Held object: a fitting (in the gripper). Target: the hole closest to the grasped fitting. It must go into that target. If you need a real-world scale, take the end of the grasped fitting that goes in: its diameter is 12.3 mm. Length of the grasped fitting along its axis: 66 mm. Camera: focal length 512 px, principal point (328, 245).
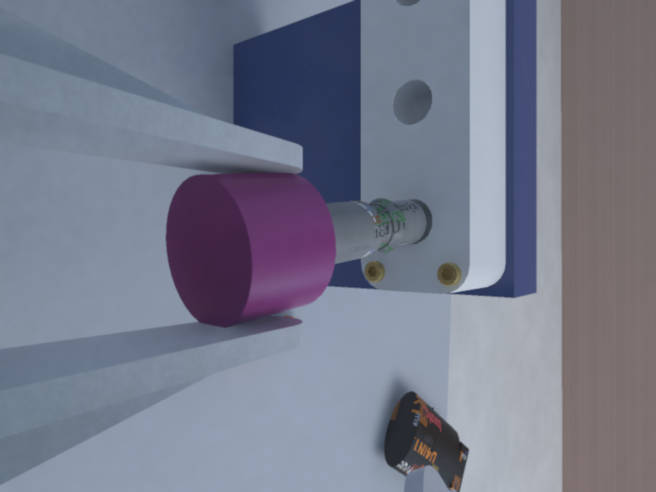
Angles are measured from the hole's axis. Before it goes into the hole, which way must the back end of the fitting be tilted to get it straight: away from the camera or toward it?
The back end must be tilted 6° toward the camera.
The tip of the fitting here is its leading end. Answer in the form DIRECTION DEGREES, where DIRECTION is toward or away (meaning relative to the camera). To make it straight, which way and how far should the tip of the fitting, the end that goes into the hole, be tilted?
away 6
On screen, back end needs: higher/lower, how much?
Higher, 8°
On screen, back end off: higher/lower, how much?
Lower, 8°
